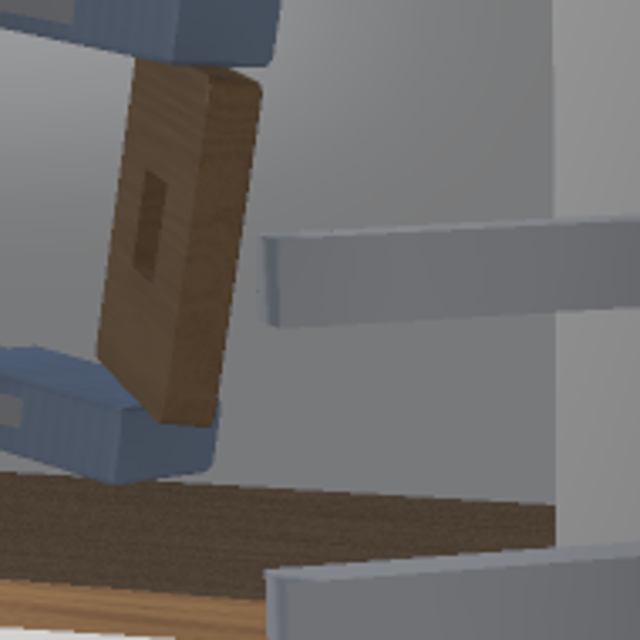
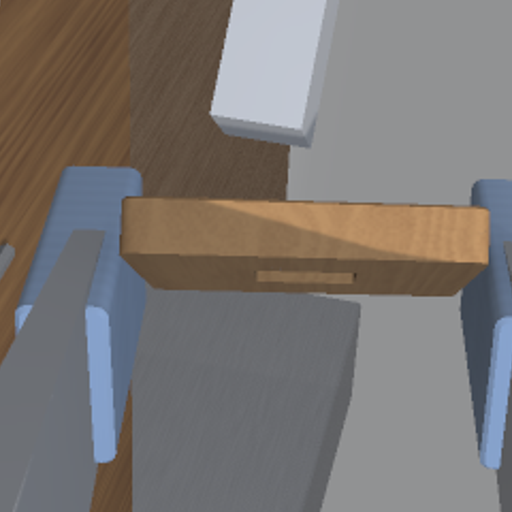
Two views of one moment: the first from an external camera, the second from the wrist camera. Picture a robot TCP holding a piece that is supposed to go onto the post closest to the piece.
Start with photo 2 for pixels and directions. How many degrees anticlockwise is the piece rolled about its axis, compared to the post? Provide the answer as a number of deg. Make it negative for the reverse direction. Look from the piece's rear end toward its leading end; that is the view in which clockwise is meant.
-6
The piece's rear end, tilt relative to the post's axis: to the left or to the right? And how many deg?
Right, 9°
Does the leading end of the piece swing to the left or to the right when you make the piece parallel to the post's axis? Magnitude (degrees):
Right, 9°
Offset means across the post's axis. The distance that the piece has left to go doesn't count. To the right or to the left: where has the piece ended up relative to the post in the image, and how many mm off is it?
To the right, 7.2 mm
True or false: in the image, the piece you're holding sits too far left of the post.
False
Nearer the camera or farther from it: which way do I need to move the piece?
Nearer the camera.
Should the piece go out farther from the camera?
No
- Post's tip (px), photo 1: (267, 280)
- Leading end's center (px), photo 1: (199, 231)
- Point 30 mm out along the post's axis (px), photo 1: (16, 294)
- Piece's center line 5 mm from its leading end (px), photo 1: (157, 227)
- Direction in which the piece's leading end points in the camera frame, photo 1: [0.97, 0.06, 0.25]
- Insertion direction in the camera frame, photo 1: [0.97, -0.09, 0.21]
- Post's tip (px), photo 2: (261, 132)
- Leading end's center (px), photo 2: (306, 226)
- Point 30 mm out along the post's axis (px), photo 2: (209, 392)
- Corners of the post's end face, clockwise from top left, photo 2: (209, 114), (301, 129), (310, 148), (225, 134)
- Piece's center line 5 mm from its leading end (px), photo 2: (305, 269)
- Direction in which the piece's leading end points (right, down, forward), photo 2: [0.02, -0.99, 0.17]
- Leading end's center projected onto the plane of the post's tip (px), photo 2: (321, 150)
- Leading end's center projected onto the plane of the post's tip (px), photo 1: (276, 227)
